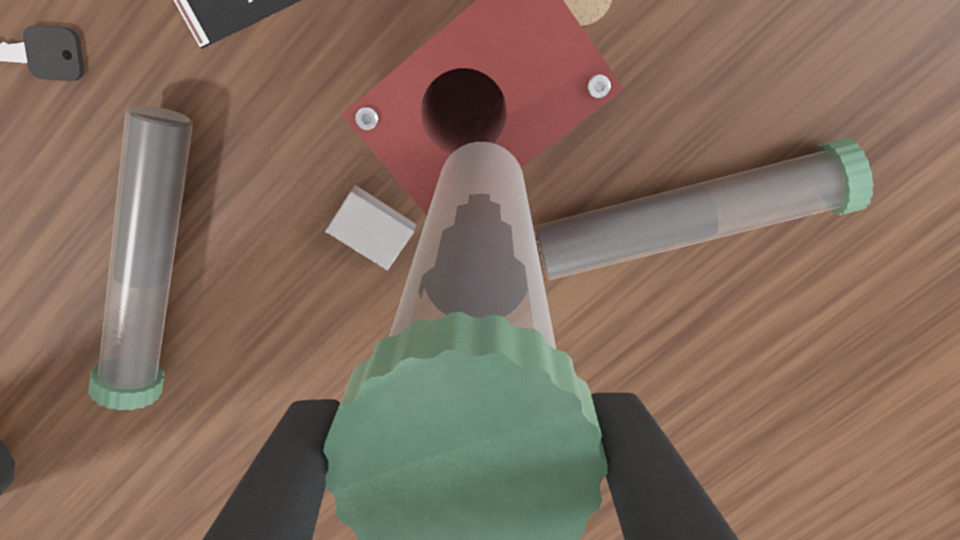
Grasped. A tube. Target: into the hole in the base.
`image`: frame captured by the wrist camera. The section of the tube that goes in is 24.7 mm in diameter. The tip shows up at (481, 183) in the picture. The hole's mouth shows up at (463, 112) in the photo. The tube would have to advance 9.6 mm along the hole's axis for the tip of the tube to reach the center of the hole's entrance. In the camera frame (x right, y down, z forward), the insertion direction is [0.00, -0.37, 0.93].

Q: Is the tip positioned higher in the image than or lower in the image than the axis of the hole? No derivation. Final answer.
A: Lower
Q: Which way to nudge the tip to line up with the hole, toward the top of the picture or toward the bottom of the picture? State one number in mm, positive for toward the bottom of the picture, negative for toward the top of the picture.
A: -19.0
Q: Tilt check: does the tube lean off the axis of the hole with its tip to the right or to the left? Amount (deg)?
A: 1° right
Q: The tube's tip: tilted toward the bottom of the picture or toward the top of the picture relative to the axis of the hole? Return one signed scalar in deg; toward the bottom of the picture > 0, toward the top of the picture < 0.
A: 0
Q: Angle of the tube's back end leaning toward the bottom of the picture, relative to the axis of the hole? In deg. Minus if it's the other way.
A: 0
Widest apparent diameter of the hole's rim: 88 px
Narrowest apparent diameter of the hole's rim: 86 px
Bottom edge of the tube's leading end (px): (481, 219)
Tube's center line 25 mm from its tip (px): (480, 205)
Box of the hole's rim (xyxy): [420, 67, 506, 155]
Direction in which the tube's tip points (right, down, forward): [0.02, -0.36, 0.93]
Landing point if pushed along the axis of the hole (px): (481, 175)
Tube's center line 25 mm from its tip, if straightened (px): (482, 206)
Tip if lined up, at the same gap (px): (463, 117)
